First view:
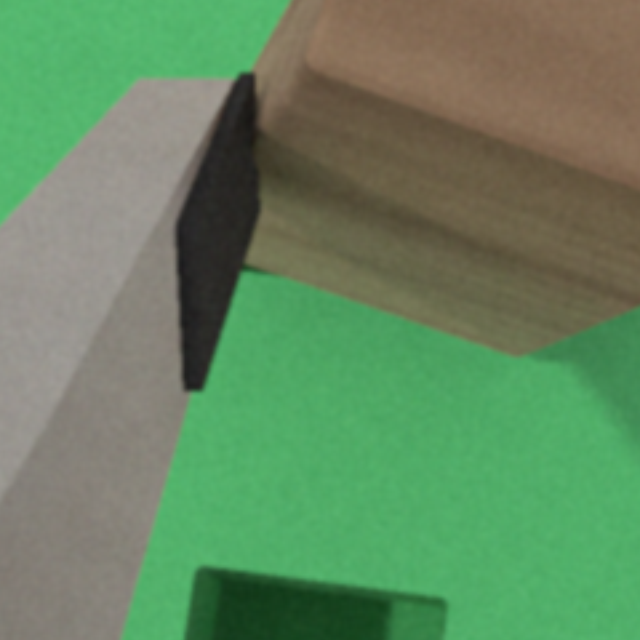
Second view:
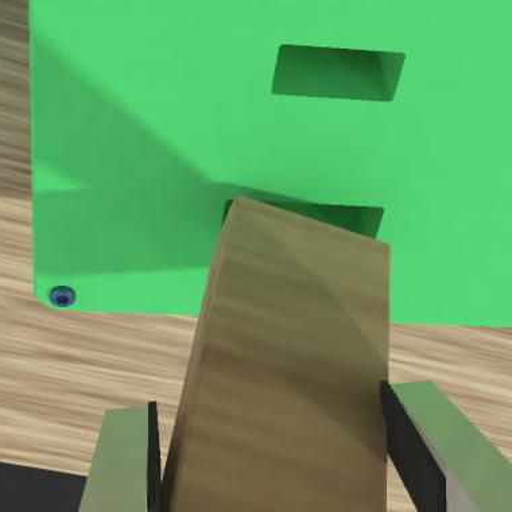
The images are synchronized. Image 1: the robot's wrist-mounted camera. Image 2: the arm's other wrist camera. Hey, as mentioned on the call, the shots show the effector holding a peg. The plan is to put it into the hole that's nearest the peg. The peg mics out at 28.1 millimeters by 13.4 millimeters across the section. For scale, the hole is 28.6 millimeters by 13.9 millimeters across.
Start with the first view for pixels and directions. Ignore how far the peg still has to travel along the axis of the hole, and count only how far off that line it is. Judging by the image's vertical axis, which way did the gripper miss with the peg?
Down

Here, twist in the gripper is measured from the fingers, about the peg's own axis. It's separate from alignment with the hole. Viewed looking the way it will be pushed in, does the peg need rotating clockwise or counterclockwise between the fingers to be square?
counterclockwise

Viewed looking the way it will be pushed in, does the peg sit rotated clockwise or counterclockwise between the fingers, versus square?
clockwise

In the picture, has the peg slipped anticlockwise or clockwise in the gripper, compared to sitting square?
clockwise

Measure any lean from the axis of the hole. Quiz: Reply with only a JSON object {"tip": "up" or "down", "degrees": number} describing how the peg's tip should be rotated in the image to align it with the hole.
{"tip": "down", "degrees": 2}

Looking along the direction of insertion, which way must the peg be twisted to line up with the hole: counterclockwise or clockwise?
counterclockwise

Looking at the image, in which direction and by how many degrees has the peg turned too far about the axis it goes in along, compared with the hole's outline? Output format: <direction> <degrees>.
clockwise 10

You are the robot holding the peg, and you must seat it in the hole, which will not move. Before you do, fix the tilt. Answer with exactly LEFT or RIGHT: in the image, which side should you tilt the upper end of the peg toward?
LEFT

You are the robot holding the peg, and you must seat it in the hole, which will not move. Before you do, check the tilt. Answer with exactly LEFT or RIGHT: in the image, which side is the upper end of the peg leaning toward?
RIGHT
